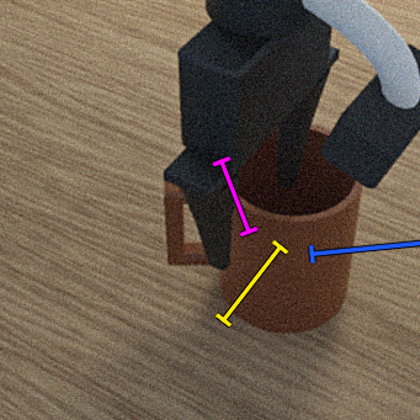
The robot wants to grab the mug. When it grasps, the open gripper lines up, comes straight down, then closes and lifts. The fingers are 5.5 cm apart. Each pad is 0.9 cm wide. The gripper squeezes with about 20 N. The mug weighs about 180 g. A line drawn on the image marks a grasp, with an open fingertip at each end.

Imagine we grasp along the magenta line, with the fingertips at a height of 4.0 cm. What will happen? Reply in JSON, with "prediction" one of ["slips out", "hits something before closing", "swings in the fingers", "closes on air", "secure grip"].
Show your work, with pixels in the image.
Open fingertips: (221, 161) and (248, 231)
Way in: clear.
The fingers overlap it by 4.6 cm from their tips.
Width at the pads: 0.7 cm
Once gripped, the pads press on it head-on.
Weight: about 180 g
Center of mass: (274, 235), 2.8 cm horizontally from the middle of where it's gripped
The pads can hold that.
Answer: {"prediction": "secure grip"}
